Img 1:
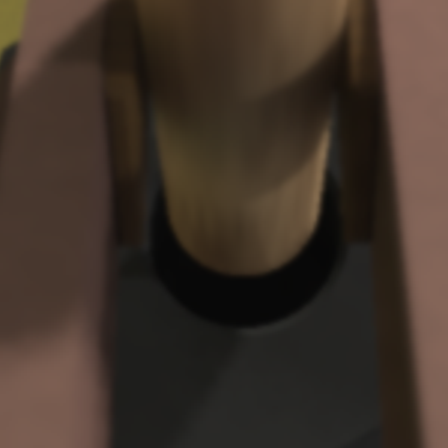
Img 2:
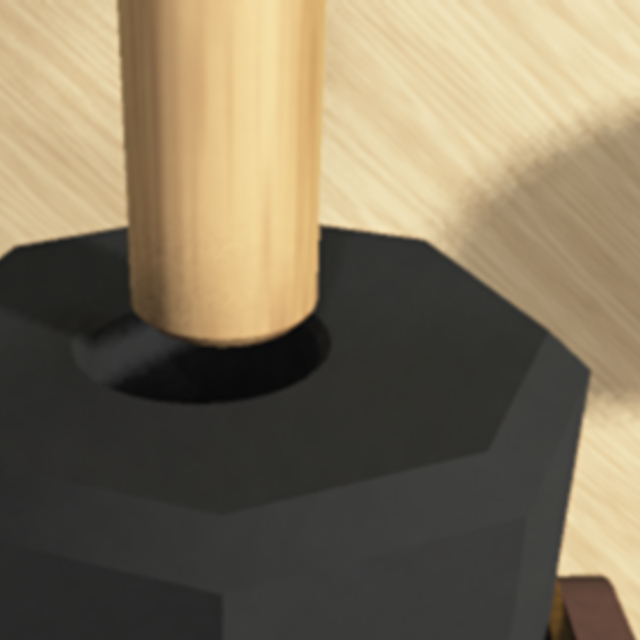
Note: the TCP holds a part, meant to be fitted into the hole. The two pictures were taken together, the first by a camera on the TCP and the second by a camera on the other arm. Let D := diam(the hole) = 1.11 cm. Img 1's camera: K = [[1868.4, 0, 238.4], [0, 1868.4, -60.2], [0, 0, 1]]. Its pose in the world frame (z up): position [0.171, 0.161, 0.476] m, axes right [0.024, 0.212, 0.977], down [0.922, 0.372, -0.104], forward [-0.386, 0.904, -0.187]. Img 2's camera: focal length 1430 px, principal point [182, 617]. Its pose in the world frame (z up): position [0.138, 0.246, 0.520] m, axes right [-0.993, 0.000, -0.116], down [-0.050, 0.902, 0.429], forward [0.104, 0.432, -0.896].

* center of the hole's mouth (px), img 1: [243, 229]
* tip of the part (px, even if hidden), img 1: [243, 203]
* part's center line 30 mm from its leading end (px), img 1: [241, 19]
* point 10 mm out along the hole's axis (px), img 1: [243, 182]
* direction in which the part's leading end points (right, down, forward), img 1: [0.00, 0.39, 0.92]
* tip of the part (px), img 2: [223, 310]
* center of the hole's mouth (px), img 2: [201, 341]
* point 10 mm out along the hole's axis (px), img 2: [197, 125]
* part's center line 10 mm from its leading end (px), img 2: [222, 87]
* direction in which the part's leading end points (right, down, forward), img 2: [0.02, 0.79, 0.61]
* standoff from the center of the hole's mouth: 0.16 cm
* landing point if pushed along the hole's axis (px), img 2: [224, 341]
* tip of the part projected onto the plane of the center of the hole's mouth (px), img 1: [243, 211]
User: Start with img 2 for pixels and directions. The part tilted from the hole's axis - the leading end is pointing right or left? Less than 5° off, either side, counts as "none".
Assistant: none
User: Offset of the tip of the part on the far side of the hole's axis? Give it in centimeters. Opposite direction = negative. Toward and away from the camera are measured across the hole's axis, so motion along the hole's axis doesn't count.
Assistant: -0.01
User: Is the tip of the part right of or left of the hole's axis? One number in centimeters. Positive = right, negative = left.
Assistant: 0.11
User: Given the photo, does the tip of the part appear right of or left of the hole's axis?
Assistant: right
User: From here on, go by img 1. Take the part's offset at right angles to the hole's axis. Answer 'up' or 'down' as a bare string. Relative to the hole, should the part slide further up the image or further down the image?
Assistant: down
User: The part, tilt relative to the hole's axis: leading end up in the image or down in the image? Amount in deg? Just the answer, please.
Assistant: 0°
